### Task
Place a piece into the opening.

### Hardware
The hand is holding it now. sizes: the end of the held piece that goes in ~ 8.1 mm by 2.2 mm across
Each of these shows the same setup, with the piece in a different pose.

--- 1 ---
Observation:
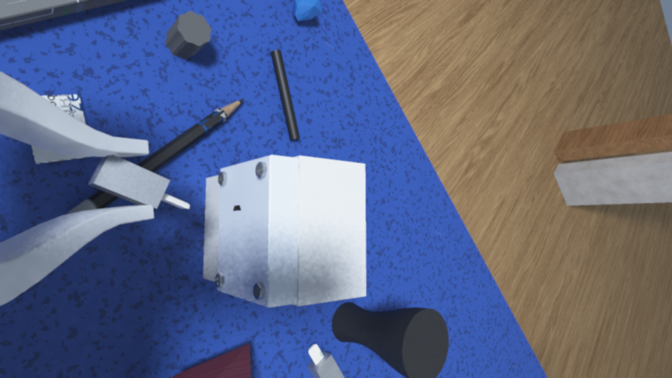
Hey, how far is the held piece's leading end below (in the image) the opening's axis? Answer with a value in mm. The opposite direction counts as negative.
0.0

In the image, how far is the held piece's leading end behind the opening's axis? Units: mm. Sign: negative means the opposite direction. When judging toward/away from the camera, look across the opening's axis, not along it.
-4.4

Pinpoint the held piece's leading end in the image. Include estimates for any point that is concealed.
(187, 206)

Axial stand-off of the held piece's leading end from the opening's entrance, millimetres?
23.2 mm

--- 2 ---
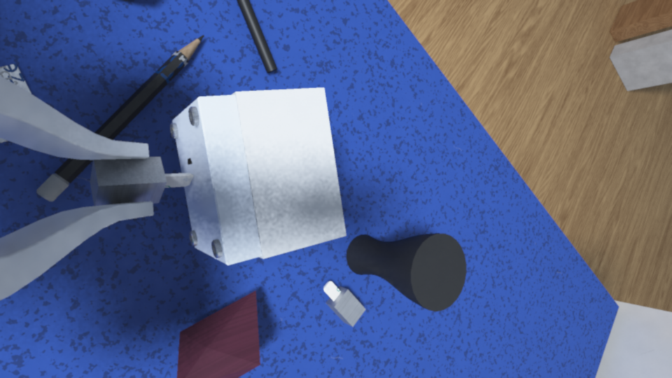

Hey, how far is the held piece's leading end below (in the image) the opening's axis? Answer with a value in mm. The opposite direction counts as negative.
6.8

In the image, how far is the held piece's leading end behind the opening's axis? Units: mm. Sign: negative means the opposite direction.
-0.3

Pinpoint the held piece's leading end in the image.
(191, 178)

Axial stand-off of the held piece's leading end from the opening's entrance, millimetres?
0.6 mm

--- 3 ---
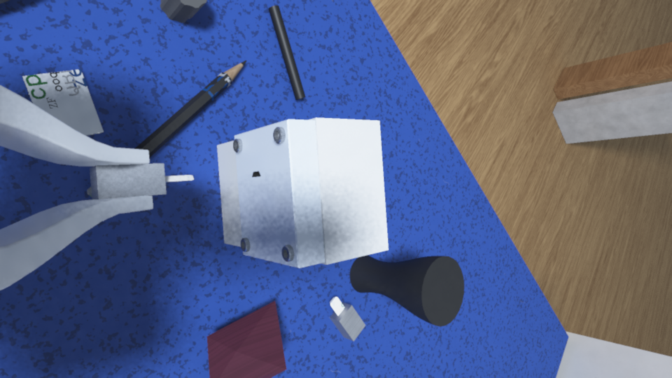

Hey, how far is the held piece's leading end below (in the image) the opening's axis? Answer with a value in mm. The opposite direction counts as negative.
0.0

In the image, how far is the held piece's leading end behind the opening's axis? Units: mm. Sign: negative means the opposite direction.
0.0

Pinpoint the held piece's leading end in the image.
(190, 177)

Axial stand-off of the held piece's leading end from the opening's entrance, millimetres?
28.9 mm

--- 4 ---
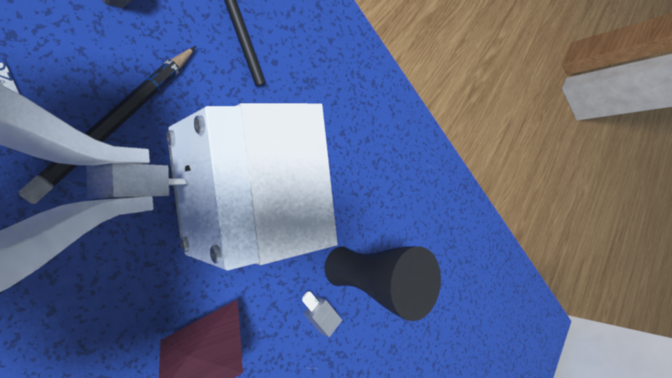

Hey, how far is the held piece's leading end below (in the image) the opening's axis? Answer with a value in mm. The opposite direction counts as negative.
5.3

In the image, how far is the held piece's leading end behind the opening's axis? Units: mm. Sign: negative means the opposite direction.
3.5

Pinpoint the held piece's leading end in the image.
(180, 182)

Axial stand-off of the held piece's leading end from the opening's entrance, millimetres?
2.3 mm

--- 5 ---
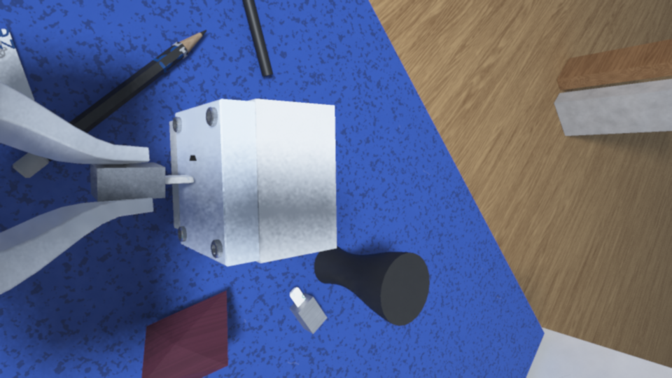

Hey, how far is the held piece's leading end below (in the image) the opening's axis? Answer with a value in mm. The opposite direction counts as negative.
8.1

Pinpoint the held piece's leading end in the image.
(190, 178)

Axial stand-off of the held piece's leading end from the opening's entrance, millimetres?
1.2 mm
